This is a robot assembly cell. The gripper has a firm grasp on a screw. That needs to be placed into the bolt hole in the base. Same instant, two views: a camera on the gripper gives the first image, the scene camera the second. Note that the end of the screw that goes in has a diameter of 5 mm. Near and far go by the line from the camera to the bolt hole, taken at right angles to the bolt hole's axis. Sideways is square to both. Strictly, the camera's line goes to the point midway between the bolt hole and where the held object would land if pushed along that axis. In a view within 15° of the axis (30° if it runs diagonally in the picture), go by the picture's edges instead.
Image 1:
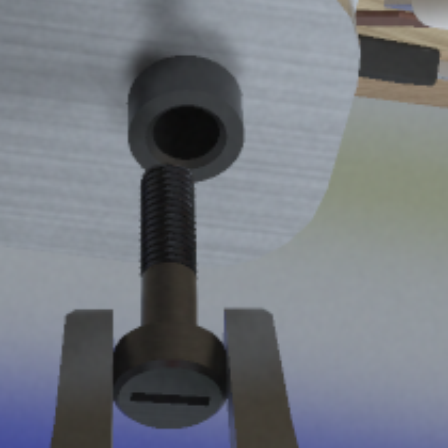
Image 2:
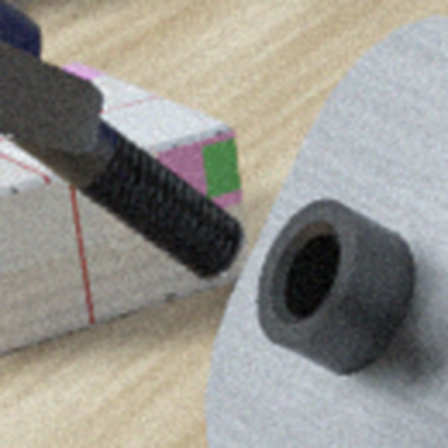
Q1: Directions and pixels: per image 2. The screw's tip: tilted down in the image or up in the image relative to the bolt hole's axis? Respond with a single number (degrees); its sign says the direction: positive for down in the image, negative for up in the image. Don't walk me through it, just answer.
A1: 8

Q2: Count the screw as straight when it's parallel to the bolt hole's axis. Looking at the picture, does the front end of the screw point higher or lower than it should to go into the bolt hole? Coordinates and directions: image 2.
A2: lower

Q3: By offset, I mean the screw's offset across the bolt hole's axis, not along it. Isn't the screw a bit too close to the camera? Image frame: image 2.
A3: Yes

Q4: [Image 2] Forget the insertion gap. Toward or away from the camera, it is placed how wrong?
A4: Too much toward the camera
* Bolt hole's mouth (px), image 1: [186, 137]
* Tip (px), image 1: [167, 179]
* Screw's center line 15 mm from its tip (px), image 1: [169, 308]
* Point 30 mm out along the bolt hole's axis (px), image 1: [194, 358]
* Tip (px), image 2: [221, 251]
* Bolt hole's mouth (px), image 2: [305, 272]
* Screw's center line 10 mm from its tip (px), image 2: [112, 171]
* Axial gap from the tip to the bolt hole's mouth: 8.4 mm
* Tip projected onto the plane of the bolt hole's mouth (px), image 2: [312, 297]
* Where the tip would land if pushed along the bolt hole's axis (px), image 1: [166, 124]
